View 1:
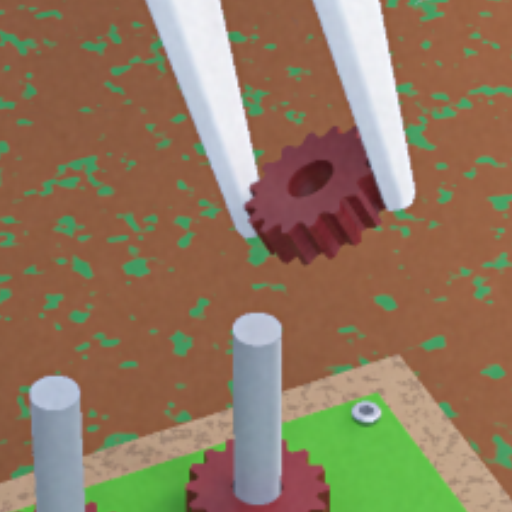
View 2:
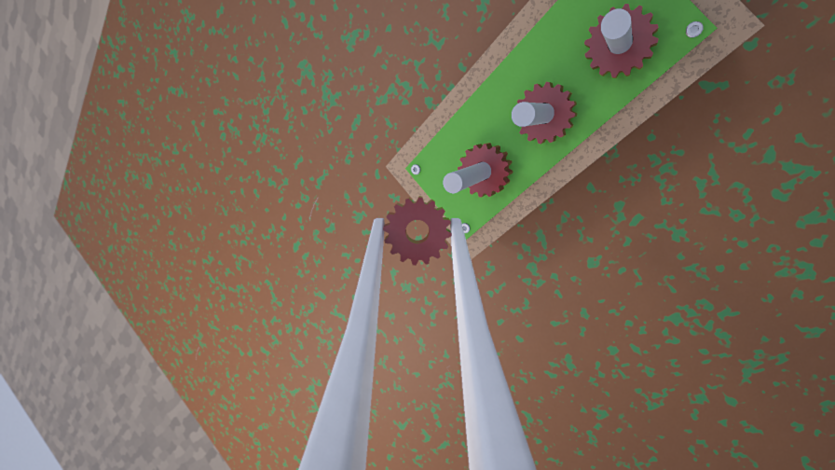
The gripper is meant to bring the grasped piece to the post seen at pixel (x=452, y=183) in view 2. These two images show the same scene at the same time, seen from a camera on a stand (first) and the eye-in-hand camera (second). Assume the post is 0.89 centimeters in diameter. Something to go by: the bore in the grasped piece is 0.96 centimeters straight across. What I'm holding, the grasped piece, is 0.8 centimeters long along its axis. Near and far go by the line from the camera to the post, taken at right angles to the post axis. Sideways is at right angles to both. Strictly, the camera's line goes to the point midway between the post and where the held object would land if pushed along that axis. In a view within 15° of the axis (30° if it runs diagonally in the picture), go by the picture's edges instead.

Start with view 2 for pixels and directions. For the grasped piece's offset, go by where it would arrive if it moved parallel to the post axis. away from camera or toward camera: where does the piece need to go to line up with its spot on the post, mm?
toward camera, 15.6 mm
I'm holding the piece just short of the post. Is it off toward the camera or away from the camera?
It's off away from the camera.
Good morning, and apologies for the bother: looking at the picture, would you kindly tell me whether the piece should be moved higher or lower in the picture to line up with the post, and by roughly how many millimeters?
Higher, by 11.1 mm
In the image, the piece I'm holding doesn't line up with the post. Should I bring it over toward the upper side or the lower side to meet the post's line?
upper
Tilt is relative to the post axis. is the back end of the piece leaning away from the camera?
no
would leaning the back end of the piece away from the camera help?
yes
